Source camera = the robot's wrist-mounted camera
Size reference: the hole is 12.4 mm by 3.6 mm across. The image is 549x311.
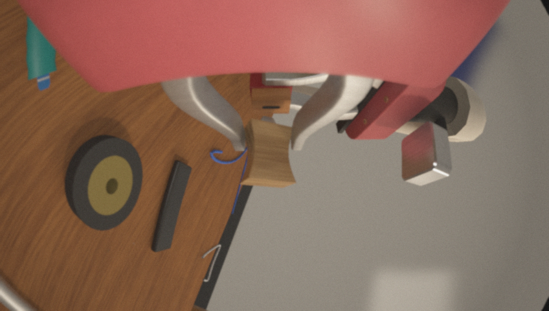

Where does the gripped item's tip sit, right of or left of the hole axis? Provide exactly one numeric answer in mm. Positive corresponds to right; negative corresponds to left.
-2.3
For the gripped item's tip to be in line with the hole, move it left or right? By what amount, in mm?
right, 2.3 mm
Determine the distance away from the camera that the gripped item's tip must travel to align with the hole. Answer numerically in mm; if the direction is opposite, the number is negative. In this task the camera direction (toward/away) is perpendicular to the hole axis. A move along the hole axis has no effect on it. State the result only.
-3.6
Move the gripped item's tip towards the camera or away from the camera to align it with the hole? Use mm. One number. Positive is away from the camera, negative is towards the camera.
-3.6
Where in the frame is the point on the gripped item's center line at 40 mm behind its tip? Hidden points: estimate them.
(267, 175)
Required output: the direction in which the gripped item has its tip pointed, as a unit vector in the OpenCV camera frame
[0.01, -0.94, 0.33]
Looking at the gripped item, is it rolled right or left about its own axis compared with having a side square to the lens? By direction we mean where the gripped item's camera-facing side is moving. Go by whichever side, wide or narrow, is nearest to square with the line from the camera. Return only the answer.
right
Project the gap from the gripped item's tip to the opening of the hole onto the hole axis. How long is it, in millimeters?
5.7 mm
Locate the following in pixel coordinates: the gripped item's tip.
(267, 117)
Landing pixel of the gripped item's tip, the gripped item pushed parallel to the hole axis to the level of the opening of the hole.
(267, 110)
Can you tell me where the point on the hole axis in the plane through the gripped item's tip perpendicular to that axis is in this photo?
(271, 114)
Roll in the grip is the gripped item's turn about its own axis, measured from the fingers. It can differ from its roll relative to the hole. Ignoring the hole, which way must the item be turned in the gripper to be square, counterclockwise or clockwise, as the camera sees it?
It must be turned counterclockwise in the gripper.
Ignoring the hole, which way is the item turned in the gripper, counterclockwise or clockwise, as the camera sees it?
It's turned clockwise in the gripper.
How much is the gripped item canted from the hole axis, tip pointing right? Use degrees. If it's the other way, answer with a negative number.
+1
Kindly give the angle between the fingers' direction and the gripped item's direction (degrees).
90 deg
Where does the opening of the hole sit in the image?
(271, 107)
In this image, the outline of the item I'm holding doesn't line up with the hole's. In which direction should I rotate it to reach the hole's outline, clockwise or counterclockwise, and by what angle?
Counterclockwise, 23°.
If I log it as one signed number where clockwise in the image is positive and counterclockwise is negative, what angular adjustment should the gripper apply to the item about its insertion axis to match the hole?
-23°
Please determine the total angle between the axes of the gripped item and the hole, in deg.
1 deg
